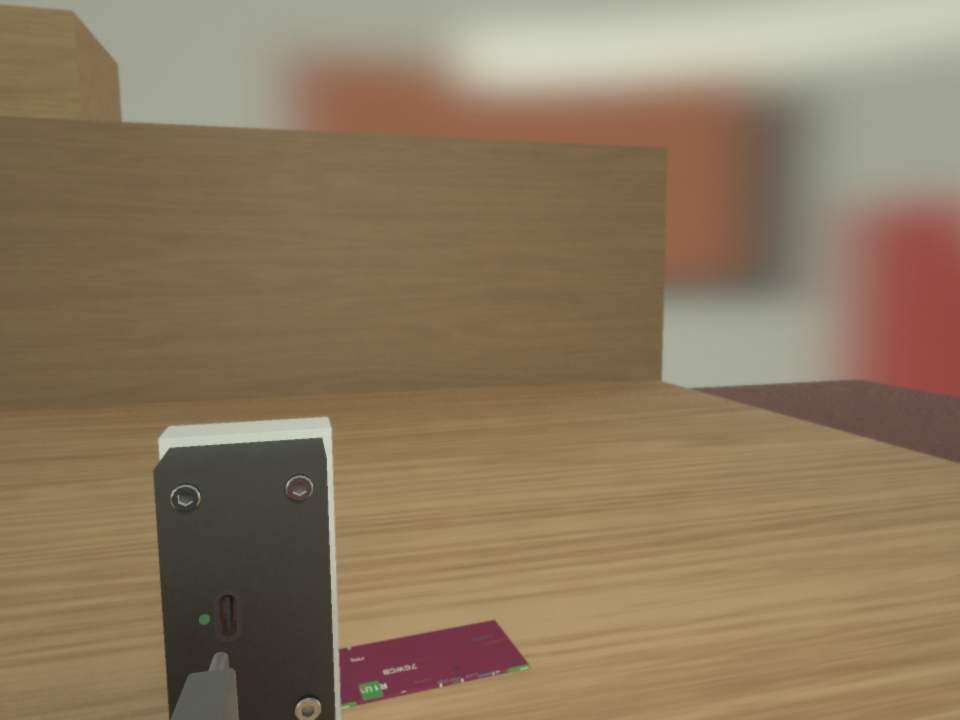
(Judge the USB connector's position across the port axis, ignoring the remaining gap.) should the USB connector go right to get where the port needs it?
no

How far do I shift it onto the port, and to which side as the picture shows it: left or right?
0.7 mm to the left

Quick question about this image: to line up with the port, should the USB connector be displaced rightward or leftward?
It should be displaced leftward.

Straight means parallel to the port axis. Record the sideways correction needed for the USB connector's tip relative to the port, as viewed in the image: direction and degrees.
Left, 5°

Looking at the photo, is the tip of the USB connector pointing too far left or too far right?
It's pointing too far right.

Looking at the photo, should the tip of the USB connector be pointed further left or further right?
It should be pointed further left.
